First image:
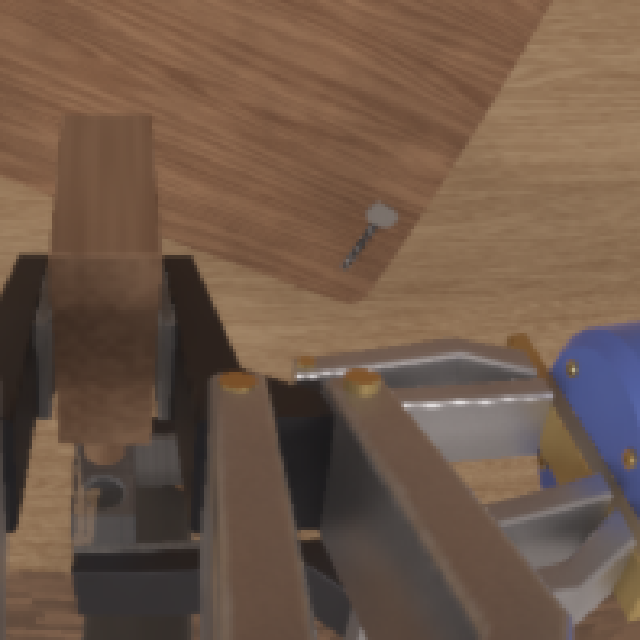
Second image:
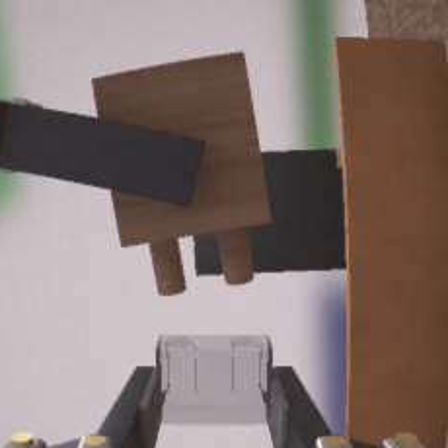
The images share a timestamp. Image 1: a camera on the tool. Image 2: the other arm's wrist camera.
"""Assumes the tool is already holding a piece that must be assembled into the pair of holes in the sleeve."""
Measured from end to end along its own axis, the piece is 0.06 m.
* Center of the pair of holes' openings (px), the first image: (103, 461)
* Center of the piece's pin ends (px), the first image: (104, 415)
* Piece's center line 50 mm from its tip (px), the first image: (105, 225)
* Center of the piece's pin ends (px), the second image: (206, 287)
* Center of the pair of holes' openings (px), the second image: (214, 341)
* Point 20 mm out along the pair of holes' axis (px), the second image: (214, 271)
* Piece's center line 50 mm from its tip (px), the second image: (175, 104)
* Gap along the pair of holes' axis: 16 mm
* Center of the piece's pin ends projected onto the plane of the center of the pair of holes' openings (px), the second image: (206, 341)
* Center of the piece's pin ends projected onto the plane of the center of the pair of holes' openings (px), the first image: (104, 468)

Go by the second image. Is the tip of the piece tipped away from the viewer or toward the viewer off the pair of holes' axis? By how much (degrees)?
0°

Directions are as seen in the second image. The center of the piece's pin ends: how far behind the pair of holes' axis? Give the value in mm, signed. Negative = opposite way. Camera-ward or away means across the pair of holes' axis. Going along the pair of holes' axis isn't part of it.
0

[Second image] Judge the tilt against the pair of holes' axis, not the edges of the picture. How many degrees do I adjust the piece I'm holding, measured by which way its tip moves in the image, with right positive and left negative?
-9°

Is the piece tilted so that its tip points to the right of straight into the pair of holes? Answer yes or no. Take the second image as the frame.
yes

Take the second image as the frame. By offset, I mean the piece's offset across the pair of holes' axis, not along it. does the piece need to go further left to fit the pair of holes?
no
